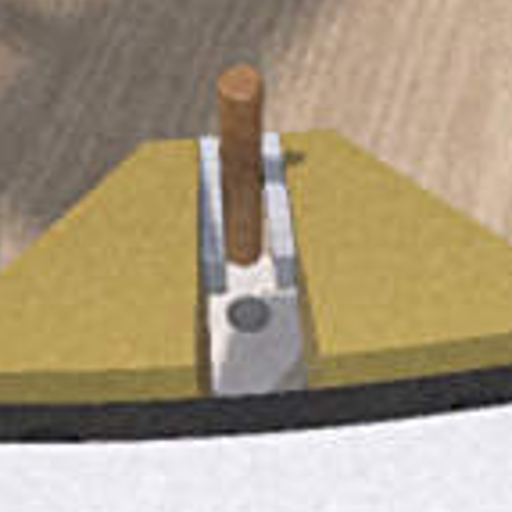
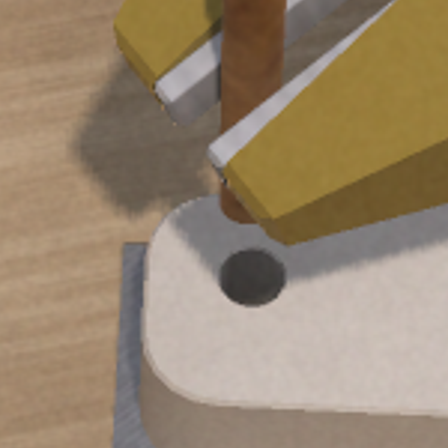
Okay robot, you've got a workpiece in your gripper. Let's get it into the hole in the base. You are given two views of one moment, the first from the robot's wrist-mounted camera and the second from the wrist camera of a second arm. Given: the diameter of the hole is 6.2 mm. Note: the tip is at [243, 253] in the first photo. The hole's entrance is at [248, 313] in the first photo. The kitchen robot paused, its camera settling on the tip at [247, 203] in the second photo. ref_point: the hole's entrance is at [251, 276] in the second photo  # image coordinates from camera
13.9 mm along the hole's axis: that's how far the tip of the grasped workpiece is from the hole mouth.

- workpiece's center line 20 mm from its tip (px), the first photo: [242, 162]
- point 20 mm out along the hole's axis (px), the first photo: [242, 237]
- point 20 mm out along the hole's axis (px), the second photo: [263, 156]
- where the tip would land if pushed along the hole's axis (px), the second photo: [239, 284]
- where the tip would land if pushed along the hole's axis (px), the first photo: [247, 305]
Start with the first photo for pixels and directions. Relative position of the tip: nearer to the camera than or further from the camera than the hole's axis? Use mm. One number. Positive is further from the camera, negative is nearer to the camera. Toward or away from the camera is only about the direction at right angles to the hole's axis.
1.4
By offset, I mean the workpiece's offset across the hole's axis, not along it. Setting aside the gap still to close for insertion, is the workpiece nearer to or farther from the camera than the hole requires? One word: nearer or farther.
farther
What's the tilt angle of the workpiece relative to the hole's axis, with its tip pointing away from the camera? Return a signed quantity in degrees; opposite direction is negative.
-1
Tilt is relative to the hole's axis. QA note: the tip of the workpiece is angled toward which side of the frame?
Left
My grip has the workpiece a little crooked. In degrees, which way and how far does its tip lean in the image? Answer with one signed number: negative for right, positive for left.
2°
